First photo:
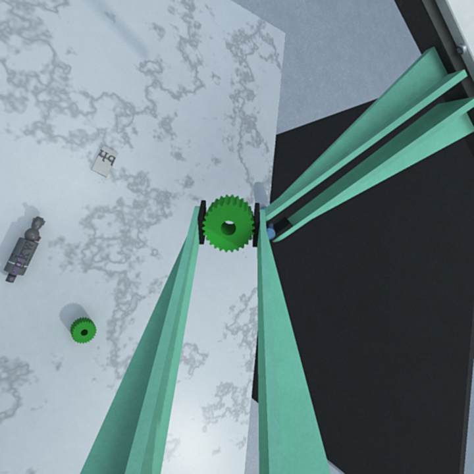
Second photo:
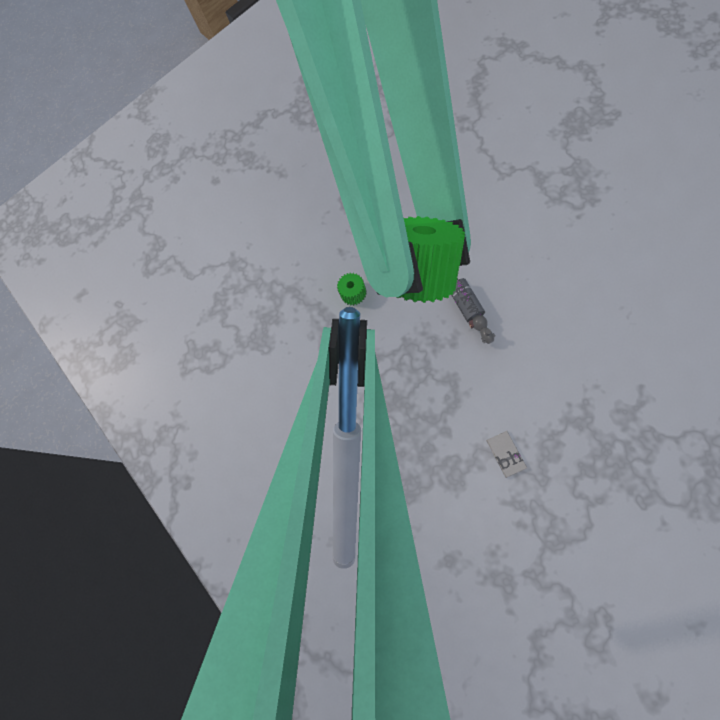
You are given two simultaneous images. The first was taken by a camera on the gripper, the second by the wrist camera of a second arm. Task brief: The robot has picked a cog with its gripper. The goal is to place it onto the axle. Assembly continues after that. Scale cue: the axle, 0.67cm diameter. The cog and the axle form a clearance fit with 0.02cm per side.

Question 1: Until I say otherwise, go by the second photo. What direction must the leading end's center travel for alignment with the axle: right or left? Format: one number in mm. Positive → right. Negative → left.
-21.1

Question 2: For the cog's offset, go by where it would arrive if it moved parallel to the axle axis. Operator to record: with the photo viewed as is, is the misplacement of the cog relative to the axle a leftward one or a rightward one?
Rightward

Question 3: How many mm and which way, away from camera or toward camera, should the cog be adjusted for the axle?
10.9 mm toward the camera.
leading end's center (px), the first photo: (230, 217)
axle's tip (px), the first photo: (269, 234)
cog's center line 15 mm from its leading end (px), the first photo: (228, 226)
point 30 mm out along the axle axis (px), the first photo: (274, 256)
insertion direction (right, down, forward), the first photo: [0.02, -0.34, 0.94]
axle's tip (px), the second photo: (349, 309)
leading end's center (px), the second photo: (418, 284)
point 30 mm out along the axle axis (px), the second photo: (352, 215)
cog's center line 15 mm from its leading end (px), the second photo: (423, 240)
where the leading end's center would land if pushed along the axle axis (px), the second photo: (416, 297)
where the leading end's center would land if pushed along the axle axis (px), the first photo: (230, 214)
